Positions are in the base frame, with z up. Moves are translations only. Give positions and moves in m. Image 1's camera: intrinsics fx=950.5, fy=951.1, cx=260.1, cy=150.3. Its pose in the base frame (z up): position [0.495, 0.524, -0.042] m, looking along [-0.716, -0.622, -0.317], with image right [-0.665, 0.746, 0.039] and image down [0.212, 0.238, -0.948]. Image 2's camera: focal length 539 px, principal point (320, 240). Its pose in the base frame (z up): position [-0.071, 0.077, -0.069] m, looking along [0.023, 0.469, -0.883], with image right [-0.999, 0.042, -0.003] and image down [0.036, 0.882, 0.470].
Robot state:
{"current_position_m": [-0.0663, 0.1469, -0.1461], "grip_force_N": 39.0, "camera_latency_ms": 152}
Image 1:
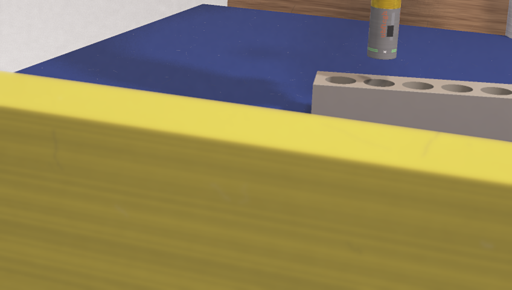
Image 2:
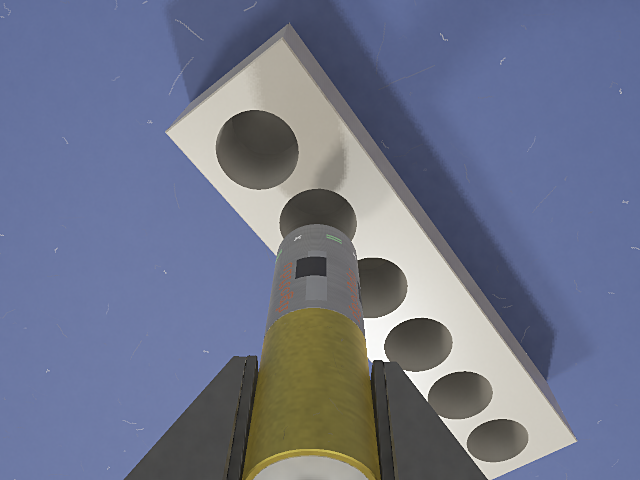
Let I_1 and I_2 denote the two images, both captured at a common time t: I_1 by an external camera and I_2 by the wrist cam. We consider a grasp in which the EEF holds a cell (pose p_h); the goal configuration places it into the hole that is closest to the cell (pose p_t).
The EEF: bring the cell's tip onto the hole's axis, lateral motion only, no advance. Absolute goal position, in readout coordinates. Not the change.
[-0.0665, 0.1465, -0.1461]
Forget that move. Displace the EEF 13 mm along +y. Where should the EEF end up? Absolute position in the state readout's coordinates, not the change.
[-0.0663, 0.1599, -0.1461]
